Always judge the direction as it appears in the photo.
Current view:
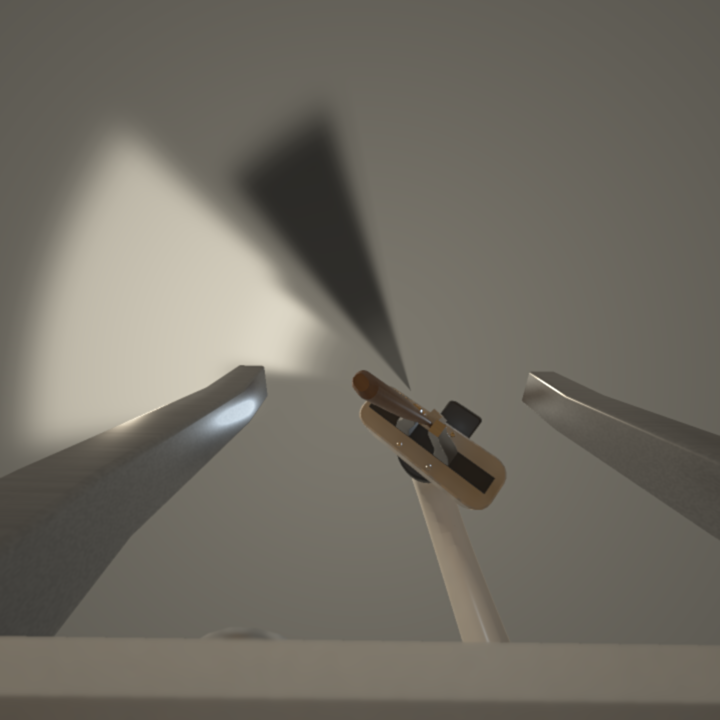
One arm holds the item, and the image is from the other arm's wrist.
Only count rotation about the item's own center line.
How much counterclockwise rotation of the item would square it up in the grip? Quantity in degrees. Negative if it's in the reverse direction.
13
